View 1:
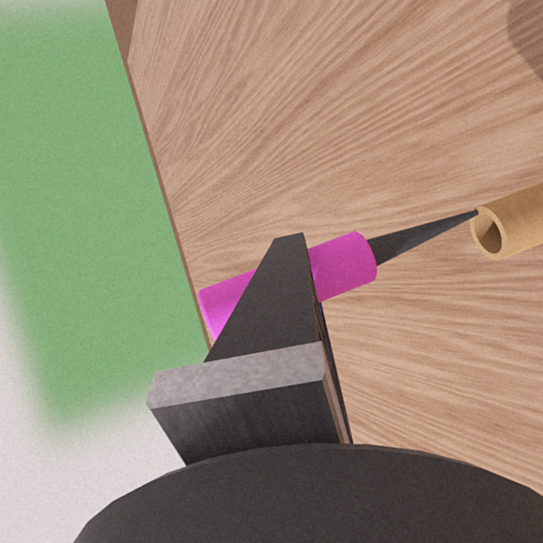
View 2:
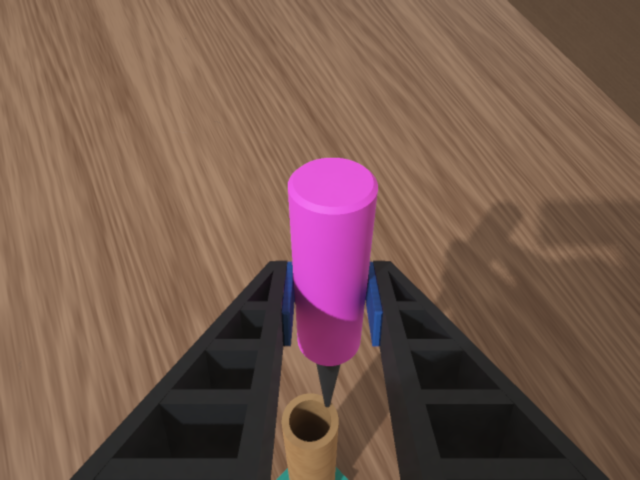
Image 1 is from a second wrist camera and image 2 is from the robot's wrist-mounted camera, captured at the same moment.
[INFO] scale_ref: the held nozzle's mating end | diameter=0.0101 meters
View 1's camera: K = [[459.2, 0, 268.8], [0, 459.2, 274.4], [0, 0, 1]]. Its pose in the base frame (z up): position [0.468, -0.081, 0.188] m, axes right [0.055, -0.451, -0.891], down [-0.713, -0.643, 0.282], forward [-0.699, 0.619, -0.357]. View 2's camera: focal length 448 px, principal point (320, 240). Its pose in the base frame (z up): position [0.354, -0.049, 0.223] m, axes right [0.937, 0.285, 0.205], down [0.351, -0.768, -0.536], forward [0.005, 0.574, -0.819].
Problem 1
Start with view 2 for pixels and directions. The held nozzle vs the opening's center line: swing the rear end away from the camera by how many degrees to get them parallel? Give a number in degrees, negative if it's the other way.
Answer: 0
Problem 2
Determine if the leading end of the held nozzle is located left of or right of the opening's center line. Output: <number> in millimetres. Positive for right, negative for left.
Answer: 6.0
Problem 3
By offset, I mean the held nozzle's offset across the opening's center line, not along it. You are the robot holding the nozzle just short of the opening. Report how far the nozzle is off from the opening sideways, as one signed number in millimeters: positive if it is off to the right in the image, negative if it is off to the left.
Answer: +6.0 mm
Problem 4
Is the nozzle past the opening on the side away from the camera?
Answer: Yes
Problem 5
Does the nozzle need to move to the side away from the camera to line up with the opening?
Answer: No
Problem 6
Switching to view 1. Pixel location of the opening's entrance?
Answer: (487, 233)
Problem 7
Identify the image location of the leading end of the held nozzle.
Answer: (476, 212)
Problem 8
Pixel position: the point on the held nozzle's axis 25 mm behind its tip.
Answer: (410, 238)
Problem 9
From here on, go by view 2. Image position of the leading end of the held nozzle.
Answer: (327, 404)
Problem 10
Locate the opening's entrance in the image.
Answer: (310, 420)
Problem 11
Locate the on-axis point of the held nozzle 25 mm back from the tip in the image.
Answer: (328, 368)
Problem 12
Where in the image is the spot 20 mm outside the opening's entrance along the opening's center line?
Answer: (309, 392)
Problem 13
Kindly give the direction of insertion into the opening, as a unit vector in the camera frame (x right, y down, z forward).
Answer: [0.00, 0.71, 0.70]
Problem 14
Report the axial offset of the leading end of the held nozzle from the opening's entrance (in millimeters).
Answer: 0.2
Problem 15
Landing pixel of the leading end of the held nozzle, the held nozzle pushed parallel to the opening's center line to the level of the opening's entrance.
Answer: (327, 405)
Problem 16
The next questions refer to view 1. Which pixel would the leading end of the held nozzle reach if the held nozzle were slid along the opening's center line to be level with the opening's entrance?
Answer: (477, 212)
